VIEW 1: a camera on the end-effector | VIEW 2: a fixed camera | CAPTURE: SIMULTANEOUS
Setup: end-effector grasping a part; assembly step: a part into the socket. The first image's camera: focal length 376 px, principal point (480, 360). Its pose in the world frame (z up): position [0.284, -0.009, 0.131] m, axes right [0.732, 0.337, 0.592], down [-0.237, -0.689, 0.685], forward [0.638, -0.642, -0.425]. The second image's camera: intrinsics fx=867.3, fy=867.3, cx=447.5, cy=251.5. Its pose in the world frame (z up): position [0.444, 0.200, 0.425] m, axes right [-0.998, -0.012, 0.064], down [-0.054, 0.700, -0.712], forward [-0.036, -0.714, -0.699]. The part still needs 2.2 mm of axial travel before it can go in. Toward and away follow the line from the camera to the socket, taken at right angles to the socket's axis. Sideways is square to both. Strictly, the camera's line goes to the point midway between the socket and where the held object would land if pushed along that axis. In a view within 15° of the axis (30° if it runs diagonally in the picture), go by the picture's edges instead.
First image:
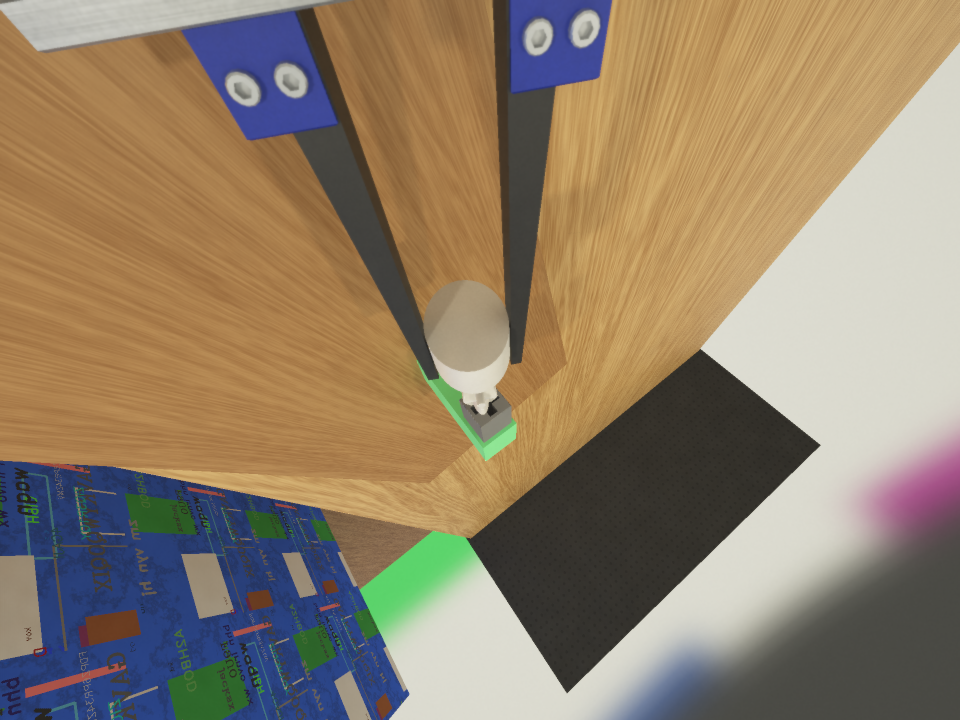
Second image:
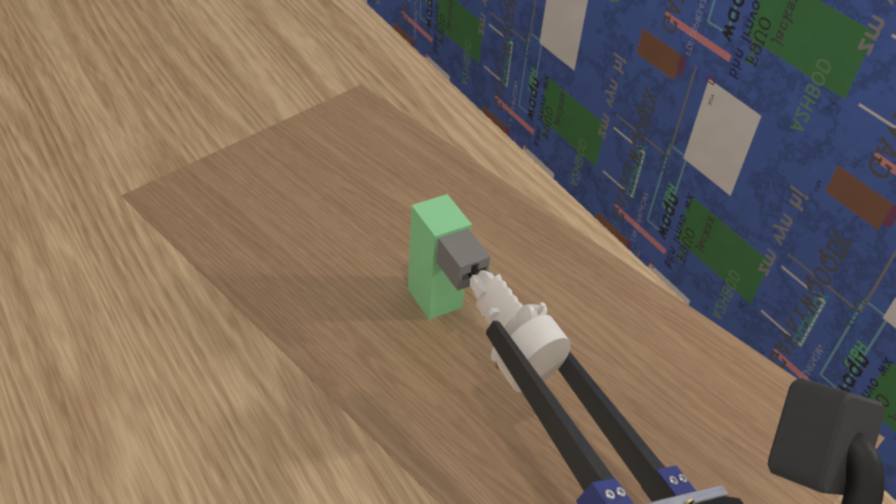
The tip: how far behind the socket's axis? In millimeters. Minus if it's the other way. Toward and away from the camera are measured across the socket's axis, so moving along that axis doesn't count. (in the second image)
2.1
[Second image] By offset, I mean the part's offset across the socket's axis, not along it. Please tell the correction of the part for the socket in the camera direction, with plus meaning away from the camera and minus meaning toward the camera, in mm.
-2.1 mm
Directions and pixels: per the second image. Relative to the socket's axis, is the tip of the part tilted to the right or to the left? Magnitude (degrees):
1 degree right
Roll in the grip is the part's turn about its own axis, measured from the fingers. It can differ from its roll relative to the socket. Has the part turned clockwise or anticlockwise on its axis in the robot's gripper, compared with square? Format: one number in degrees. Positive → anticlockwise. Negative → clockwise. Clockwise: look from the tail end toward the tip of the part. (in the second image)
0
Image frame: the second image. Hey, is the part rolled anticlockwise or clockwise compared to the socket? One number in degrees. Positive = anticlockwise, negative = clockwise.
-26
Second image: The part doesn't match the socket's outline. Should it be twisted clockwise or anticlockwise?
anticlockwise
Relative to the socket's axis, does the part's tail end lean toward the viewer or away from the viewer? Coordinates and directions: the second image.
Away
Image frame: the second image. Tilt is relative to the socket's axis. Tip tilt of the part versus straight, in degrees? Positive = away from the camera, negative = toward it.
-2°
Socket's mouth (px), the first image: (485, 402)
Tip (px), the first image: (480, 400)
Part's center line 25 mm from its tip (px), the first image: (476, 378)
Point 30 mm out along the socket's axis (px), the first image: (481, 378)
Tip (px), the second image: (478, 277)
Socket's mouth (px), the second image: (474, 273)
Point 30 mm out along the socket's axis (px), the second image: (500, 308)
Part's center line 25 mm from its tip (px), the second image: (499, 307)
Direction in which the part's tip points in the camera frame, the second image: [-0.47, -0.66, 0.58]
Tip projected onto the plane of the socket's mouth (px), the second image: (476, 274)
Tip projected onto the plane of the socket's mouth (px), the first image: (481, 402)
